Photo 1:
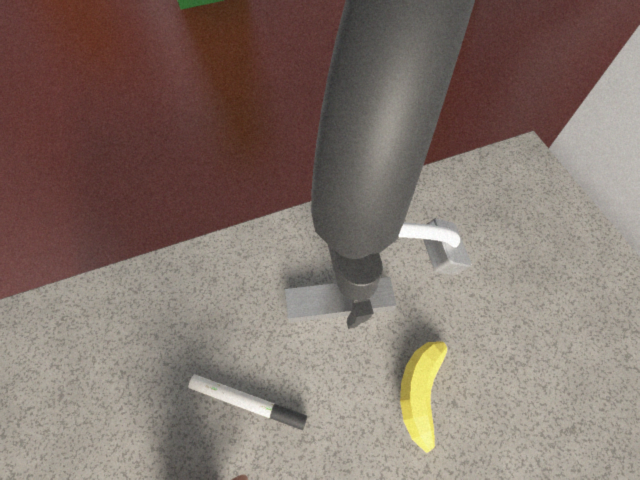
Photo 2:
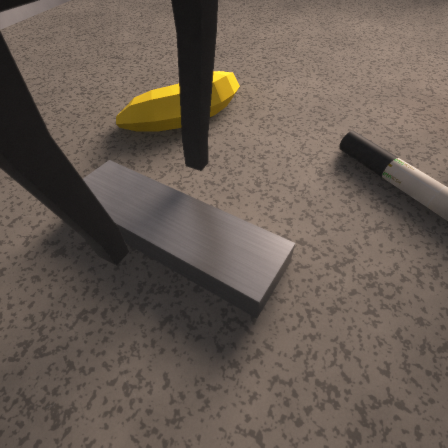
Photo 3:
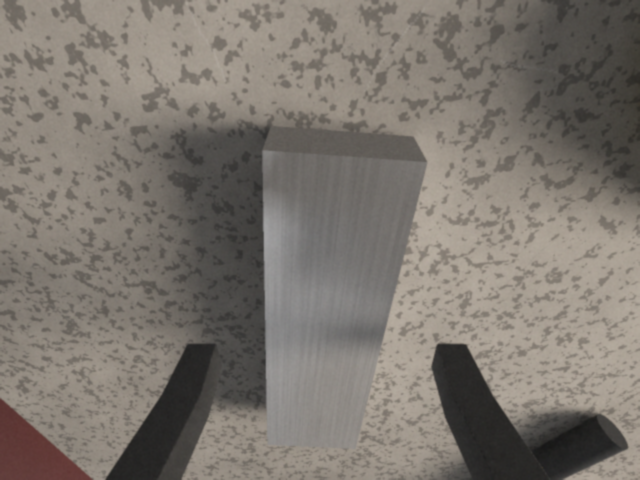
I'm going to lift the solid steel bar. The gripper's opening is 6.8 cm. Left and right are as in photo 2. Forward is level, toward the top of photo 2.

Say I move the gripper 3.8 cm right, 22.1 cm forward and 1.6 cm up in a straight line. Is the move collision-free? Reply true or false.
true
